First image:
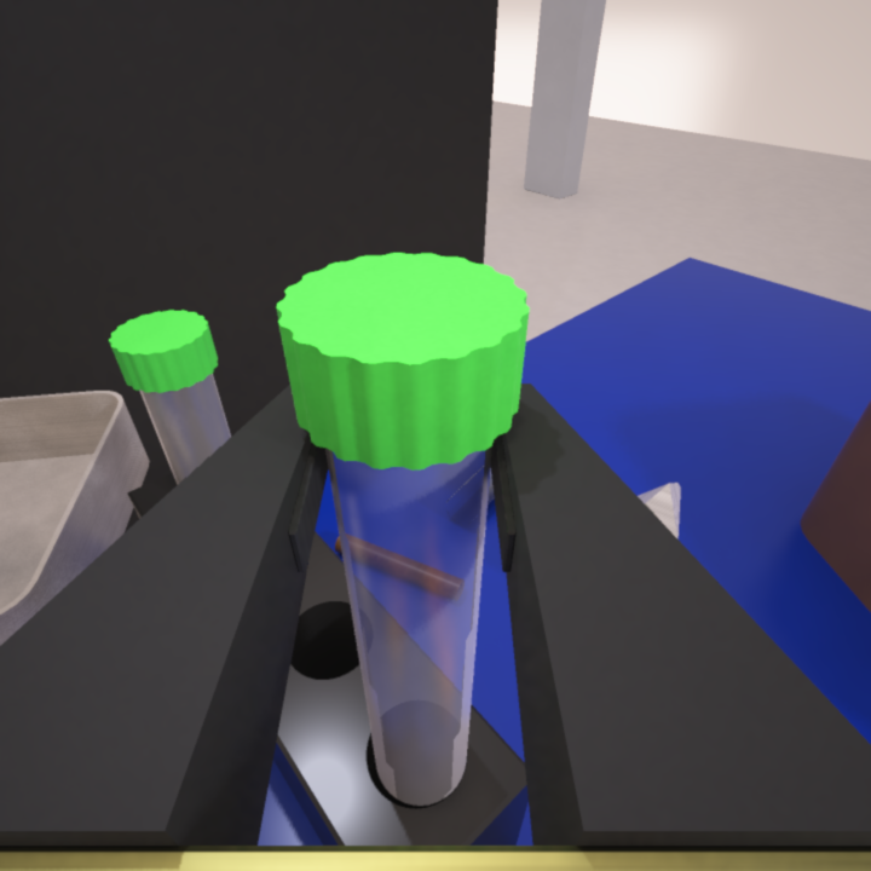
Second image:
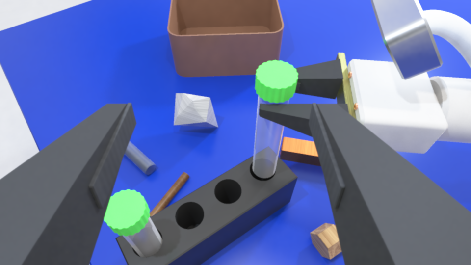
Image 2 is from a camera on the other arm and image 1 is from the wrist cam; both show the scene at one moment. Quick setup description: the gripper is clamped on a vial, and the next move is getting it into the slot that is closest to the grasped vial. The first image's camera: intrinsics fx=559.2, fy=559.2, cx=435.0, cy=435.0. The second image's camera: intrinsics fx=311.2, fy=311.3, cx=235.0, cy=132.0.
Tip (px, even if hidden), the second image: (263, 168)
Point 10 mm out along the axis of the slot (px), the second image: (263, 164)
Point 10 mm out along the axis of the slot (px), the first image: (416, 734)
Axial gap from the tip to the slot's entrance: 0 mm
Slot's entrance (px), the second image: (262, 169)
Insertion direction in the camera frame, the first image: [0.00, 0.78, 0.63]
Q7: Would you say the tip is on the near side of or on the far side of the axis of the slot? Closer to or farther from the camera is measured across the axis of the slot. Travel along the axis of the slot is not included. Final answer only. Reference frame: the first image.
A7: Near side
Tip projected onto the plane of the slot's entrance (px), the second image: (263, 168)
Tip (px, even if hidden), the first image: (421, 755)
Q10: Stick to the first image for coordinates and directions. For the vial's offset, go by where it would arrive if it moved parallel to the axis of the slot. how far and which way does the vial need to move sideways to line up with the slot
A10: 1 mm left
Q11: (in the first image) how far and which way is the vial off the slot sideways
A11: 1 mm right
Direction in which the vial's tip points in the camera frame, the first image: [0.00, 0.78, 0.63]
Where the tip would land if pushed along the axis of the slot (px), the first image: (421, 755)
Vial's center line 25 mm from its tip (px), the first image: (419, 713)
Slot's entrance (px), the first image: (417, 750)
